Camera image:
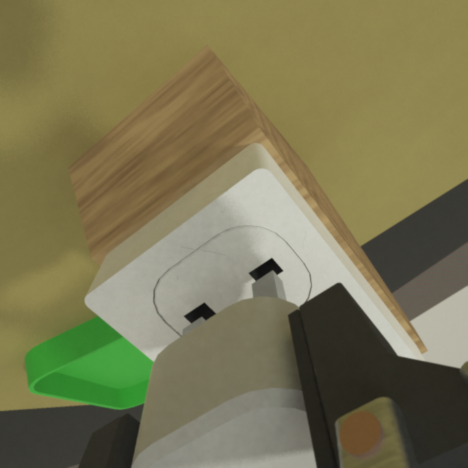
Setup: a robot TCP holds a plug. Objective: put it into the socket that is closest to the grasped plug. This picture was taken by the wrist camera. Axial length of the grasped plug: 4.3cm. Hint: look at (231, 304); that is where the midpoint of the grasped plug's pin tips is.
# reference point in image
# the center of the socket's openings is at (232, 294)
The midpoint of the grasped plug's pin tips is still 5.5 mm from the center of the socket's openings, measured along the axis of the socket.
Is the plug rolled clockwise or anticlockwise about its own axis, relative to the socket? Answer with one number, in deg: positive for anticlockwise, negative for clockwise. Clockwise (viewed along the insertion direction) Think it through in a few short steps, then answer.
Across its tip, its midline runs from (188, 332) to (277, 274)
Matched to the socket, that would run from (188, 332) to (277, 274)
So it's rolled about 0°
Final answer: 0
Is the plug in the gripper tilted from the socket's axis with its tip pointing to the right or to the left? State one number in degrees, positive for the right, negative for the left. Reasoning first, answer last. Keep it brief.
Tip at (231, 304)
30 mm back along its center line: (233, 404)
If it were straight, that would be at (233, 404)
The difference has a component of 0.7 px to the right
At about 5.4 px/mm, that's 0.7 / 5.4 = 0.1 mm
Its back end leans asin(0.1 / 30) = 0° that way
Final answer: 0
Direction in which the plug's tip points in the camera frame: [-0.02, -0.46, 0.89]
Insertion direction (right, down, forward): [-0.02, -0.47, 0.88]
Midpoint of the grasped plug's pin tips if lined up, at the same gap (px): (232, 307)
